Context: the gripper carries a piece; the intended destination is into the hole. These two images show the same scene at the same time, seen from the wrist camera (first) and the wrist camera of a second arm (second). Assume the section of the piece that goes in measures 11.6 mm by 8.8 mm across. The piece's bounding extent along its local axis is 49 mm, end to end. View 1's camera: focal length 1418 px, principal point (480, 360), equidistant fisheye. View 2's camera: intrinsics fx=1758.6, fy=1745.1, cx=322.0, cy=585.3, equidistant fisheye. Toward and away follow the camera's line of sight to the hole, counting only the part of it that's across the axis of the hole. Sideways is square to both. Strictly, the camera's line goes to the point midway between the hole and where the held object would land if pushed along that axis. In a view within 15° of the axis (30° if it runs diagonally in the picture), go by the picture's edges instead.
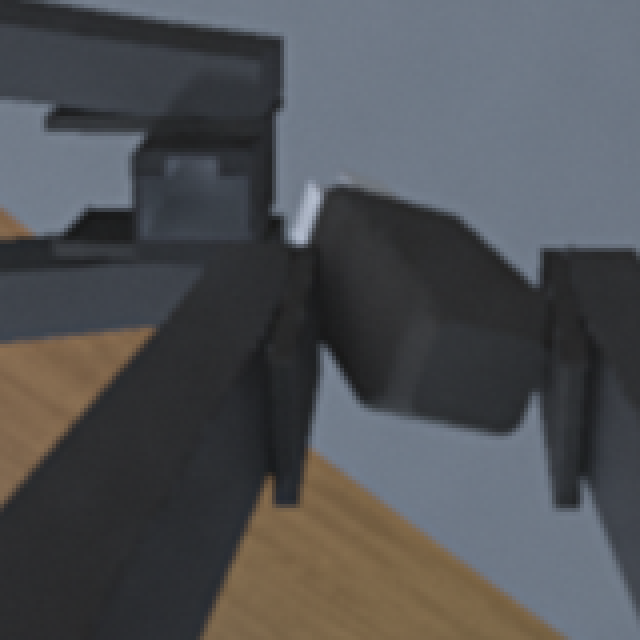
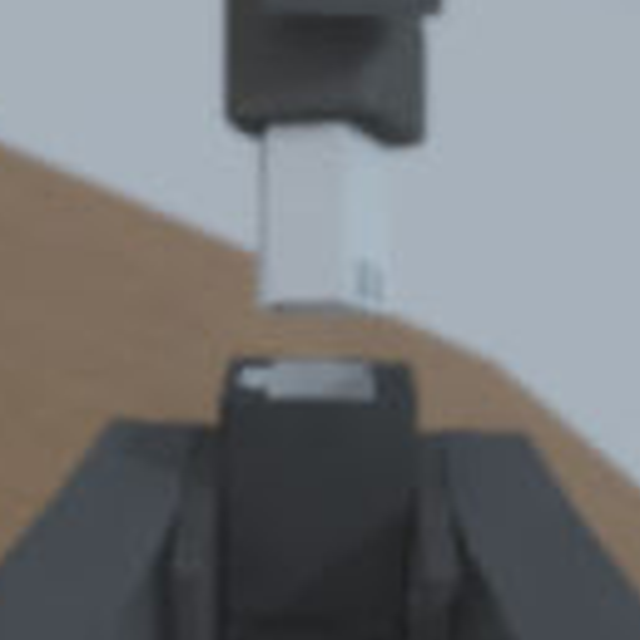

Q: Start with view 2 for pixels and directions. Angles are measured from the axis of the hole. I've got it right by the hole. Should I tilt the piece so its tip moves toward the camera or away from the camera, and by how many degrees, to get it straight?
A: Tip away from the camera, 17°
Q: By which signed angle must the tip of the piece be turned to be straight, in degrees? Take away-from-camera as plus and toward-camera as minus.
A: +17°
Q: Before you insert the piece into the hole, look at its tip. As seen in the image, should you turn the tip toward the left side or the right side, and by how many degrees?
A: The left side, 3 degrees
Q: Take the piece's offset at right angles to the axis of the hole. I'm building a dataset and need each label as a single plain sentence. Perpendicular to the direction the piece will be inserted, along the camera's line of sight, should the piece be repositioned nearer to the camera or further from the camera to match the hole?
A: It should be repositioned nearer to the camera.
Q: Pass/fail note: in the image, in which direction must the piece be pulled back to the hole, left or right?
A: Left
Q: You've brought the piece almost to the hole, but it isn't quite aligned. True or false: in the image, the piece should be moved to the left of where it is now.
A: True
